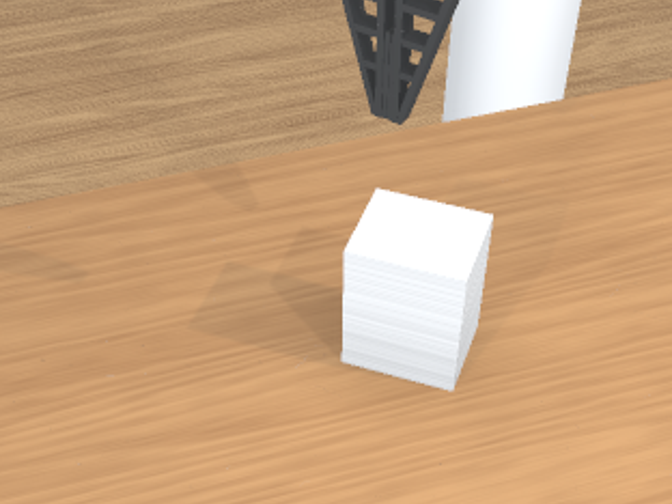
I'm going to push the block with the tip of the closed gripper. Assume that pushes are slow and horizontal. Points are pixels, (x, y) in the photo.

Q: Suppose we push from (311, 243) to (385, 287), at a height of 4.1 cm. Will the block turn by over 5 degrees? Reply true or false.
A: true
